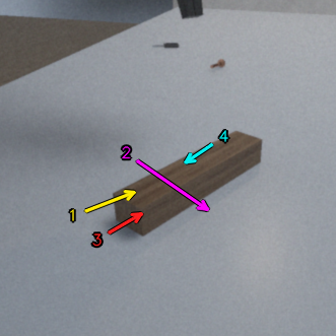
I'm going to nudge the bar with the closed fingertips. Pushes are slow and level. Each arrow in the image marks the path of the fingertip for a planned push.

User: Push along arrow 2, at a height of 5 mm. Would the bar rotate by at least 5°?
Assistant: Yes.
